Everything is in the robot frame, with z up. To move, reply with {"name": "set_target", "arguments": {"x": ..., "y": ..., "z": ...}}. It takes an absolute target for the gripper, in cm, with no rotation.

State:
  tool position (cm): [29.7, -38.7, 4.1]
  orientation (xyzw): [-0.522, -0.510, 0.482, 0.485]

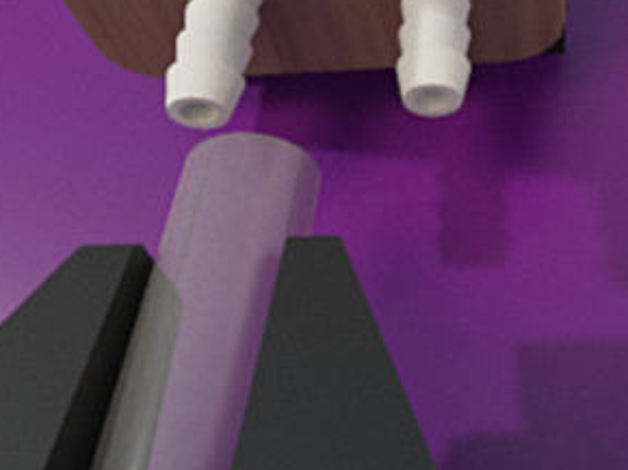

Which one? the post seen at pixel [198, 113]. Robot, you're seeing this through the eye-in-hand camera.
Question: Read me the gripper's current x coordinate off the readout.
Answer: 29.7 cm

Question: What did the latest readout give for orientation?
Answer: [-0.522, -0.510, 0.482, 0.485]

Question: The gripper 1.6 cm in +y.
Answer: {"name": "set_target", "arguments": {"x": 29.7, "y": -37.1, "z": 4.1}}
